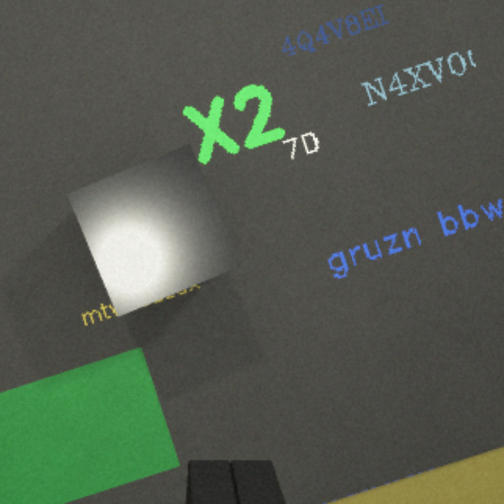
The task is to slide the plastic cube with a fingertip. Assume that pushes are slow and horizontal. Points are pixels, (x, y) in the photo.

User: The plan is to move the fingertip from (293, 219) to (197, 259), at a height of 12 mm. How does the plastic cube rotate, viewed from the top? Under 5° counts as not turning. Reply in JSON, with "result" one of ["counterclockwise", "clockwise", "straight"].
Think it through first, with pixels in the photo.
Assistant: In the photo, it goes mostly left.
The center of mass is at (151, 233).
The push's line passes below the center of mass.
Pushing left, below the center of mass, turns it clockwise.
Answer: {"result": "clockwise"}
